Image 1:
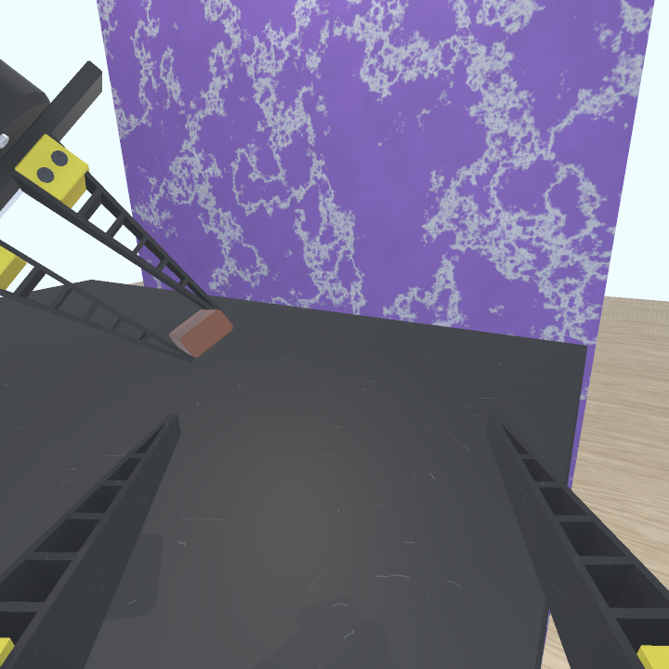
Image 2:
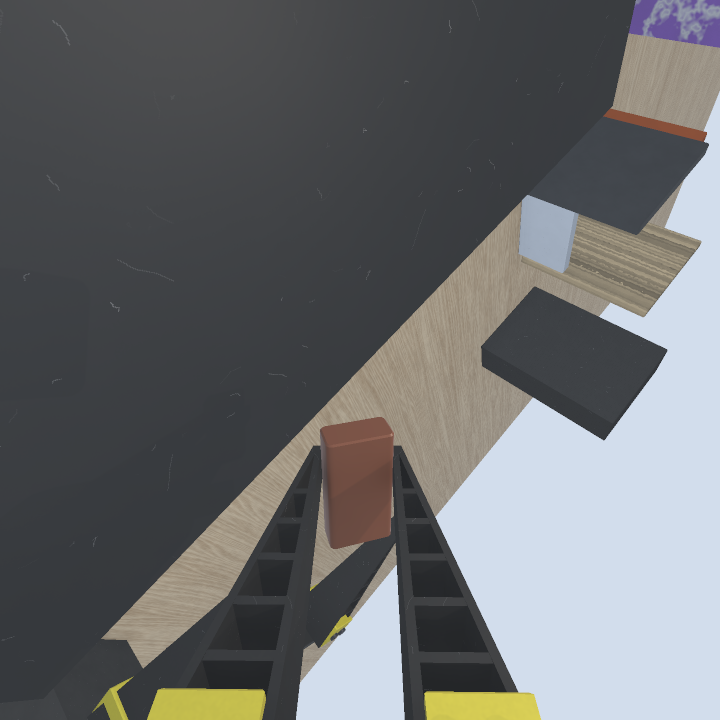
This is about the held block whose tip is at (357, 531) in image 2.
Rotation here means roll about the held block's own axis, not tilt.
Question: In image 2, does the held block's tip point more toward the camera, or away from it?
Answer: Away
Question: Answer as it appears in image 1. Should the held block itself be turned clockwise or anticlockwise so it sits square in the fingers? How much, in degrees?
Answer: 18.1° anticlockwise
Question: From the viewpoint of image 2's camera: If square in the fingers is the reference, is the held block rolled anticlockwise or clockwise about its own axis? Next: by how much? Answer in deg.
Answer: 18.1° anticlockwise
